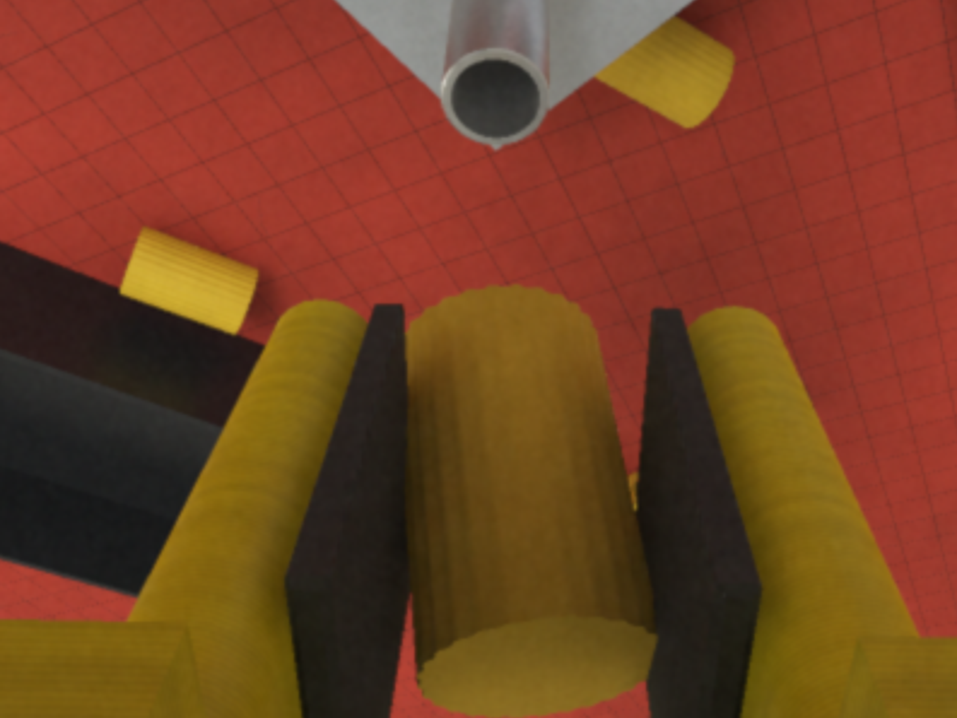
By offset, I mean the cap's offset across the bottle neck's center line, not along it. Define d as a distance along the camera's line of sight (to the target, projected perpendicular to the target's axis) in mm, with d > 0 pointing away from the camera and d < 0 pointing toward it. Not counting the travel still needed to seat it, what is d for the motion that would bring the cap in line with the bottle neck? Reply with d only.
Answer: -3.4
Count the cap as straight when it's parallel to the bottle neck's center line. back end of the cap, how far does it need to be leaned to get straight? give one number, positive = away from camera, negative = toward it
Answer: -4.1°
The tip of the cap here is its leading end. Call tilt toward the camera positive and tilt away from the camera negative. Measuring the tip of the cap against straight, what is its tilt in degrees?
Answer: +4.1°
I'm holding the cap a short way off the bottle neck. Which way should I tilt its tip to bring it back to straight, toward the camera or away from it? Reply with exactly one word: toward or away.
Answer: away
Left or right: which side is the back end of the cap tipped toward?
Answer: Right
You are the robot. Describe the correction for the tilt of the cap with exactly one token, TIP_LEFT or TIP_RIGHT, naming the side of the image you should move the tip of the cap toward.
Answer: TIP_RIGHT
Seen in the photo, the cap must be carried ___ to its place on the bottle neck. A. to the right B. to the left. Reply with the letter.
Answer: B
